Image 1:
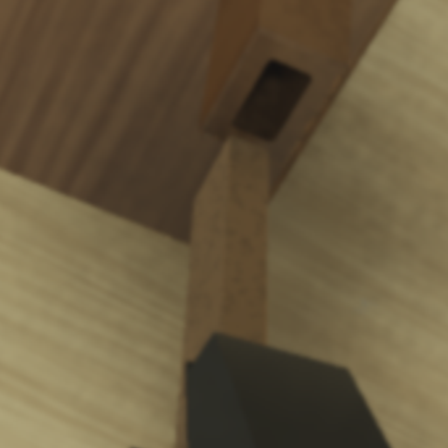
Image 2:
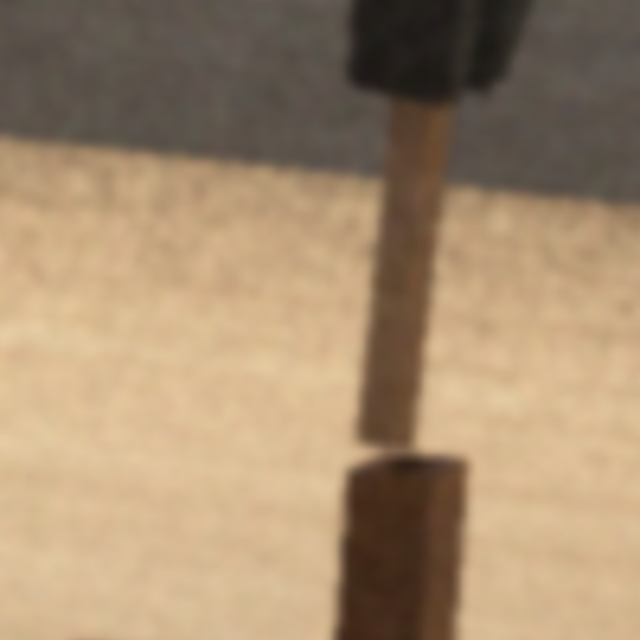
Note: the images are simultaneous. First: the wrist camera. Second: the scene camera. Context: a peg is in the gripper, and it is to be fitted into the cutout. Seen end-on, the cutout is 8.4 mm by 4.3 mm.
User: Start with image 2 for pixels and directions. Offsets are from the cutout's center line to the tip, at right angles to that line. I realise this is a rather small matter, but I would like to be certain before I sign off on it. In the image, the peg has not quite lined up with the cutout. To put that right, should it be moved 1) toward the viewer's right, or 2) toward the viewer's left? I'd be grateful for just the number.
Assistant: 1
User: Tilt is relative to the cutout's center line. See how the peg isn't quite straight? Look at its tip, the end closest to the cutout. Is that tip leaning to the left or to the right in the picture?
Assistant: Left
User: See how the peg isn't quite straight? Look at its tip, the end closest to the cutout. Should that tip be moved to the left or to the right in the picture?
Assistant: Right
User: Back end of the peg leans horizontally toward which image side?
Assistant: Right
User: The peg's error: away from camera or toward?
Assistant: Toward the camera.
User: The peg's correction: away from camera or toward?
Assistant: Away from the camera.
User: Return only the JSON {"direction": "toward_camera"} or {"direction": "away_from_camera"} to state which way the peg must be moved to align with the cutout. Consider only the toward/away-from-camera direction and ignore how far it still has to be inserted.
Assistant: {"direction": "away_from_camera"}
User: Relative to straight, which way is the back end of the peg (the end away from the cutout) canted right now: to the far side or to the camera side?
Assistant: Far side
